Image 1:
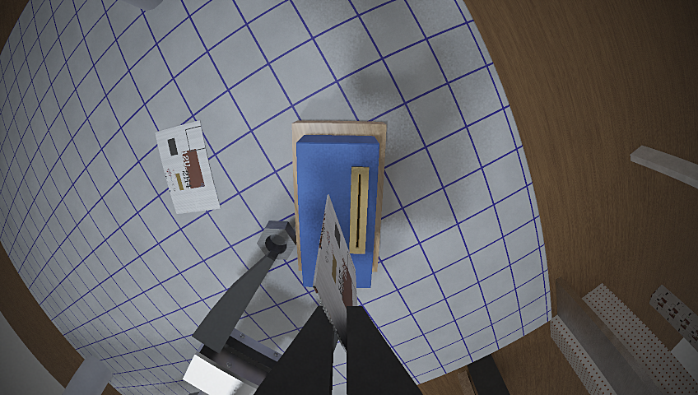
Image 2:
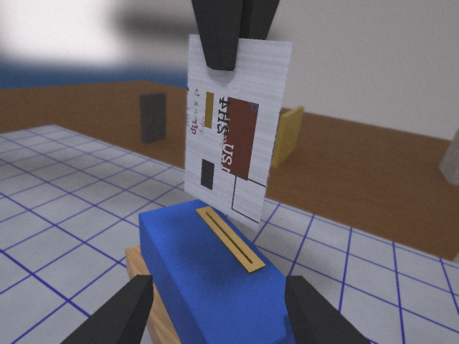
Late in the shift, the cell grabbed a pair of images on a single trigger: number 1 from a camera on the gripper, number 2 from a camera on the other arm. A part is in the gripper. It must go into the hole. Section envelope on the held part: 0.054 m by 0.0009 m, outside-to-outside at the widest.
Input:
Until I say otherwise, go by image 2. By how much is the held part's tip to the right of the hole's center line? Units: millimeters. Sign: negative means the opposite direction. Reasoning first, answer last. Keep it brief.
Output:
Tip at (217,209), hole at (226,233)
Gap along the axis ≈ 24.3 mm
Pushed straight in, it lands at (214,242)
Its miss has a component of 10.9 px to the left
Scale that way ≈ 1.61 px/mm
Offset = 10.9 / 1.61 = 6.8 mm
So: -6.8
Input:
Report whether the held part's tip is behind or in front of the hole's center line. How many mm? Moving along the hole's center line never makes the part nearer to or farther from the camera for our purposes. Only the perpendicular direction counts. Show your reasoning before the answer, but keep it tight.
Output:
Image 2: tip at (217,209), hole at (226,233)
Image 1: tip at (342,234), hole at (358,213)
Let g be the gap along the axis, d the offset away from image 2's camera, and s the offset to the right in image 2
s ≈ -6.7 mm
In image 2 it looks 12.8 mm out along the axis: 0.78 g + 0.63 d + 0.02 s = 12.8
In image 1 it looks 11.7 mm out along the axis: 0.39 g - 0.67 d + 0.63 s = 11.7
Solving: g = 24.3 mm, d = -9.6 mm
So: 9.6 mm in front
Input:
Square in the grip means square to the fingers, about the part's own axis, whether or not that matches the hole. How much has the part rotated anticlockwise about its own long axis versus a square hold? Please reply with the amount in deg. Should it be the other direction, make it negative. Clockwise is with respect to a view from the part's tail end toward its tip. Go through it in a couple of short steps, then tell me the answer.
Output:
Across its tip, its midline runs from (186,191) to (255,230)
Square in the fingers, that would run from (197,188) to (244,236)
So it's rolled about 18° anticlockwise
So: 18
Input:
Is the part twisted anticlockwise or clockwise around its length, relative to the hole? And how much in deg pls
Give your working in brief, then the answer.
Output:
Across its tip, its midline runs from (186,191) to (255,230)
Matched to the hole, that would run from (197,188) to (244,236)
So it's rolled about 18° anticlockwise
So: 18° anticlockwise
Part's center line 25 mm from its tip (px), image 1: (341,255)
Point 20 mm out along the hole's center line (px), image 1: (360,225)
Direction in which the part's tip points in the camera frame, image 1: [-0.02, -0.33, 0.94]
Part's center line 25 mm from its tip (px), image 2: (221,169)
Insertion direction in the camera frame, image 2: [-0.10, 0.90, 0.43]
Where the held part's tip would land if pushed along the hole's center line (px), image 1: (342,218)
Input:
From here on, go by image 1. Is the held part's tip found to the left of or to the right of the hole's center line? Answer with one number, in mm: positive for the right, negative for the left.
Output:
-11.2
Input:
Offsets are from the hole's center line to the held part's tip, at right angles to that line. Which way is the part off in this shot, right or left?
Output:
It's off to the left.
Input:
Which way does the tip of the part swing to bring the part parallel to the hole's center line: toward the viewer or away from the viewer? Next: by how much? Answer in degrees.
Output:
0°
